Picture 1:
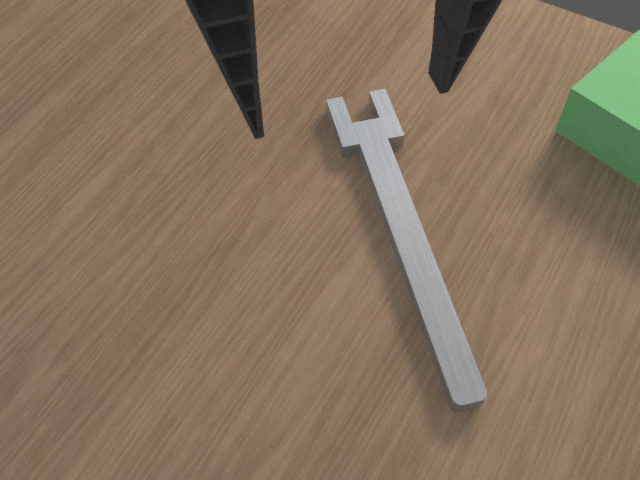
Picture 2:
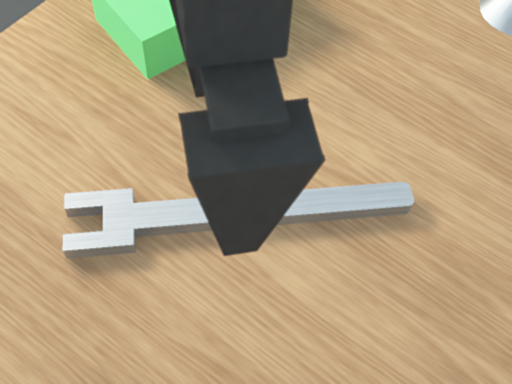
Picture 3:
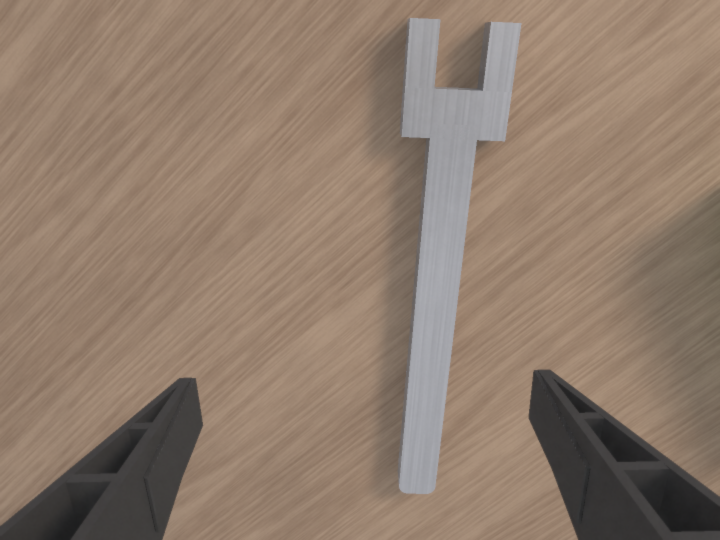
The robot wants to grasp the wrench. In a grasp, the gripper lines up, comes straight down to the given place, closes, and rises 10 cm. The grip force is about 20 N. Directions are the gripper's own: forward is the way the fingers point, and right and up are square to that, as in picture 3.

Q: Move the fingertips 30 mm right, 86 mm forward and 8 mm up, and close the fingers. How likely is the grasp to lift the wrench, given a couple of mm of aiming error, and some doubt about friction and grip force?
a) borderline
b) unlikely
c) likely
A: a
